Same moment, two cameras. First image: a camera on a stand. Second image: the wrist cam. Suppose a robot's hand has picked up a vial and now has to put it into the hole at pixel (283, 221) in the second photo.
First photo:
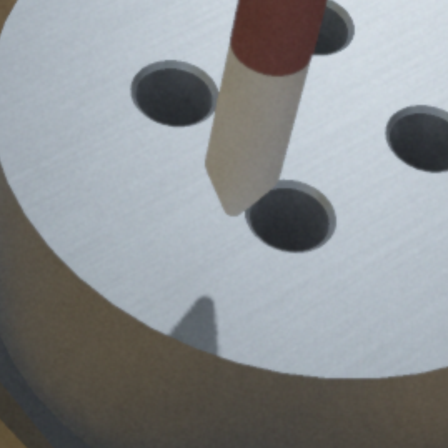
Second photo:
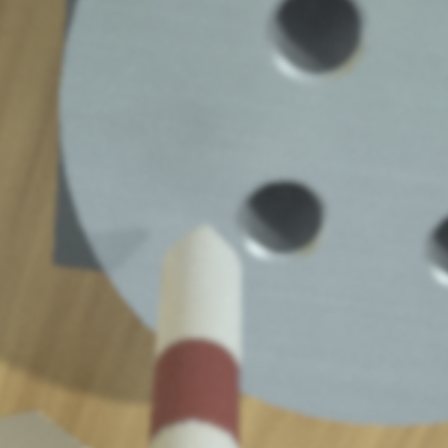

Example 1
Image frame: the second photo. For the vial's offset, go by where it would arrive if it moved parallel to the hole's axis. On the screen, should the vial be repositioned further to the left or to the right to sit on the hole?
It should be repositioned further to the right.
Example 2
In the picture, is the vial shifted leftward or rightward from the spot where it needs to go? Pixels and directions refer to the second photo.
It's shifted leftward.
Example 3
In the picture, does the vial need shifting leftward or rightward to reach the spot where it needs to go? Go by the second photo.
It needs shifting rightward.
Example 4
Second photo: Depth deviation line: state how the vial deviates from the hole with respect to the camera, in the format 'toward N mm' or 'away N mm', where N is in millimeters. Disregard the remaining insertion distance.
toward 2.1 mm
